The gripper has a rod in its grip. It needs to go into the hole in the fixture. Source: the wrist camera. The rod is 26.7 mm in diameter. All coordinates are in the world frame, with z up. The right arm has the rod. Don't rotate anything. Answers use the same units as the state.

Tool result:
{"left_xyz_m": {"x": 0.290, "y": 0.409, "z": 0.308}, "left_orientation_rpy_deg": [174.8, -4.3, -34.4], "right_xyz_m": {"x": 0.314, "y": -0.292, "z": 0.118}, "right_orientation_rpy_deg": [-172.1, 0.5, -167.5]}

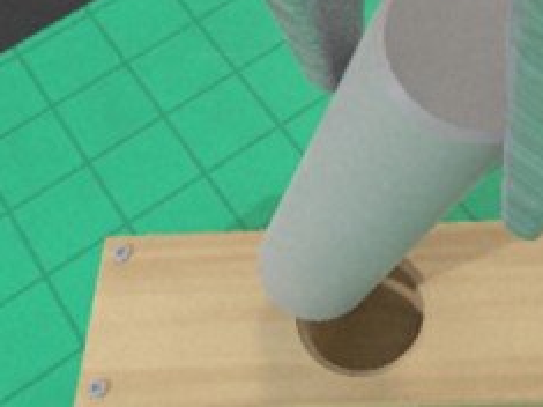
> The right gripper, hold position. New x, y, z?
{"x": 0.314, "y": -0.292, "z": 0.118}
